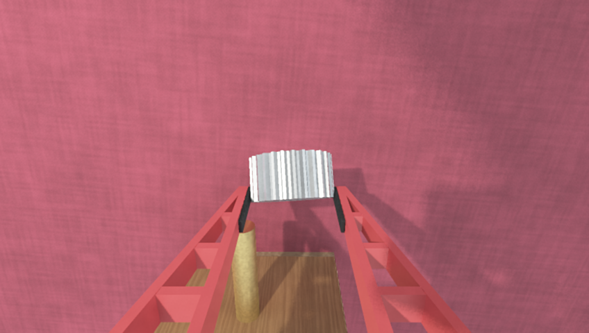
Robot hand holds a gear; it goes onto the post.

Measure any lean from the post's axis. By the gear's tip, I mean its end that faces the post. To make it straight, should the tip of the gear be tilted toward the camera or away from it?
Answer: The tip should be tilted 29° away from the camera.
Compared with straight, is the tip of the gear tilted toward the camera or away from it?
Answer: The tip is tilted 29° toward the camera.
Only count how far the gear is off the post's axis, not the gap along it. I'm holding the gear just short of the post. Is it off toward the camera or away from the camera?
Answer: It's off toward the camera.
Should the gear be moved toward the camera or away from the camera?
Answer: away from the camera
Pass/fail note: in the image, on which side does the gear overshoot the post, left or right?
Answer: Right
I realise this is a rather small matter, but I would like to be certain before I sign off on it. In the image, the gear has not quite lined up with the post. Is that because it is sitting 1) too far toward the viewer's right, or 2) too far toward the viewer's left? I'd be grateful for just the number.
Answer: 1
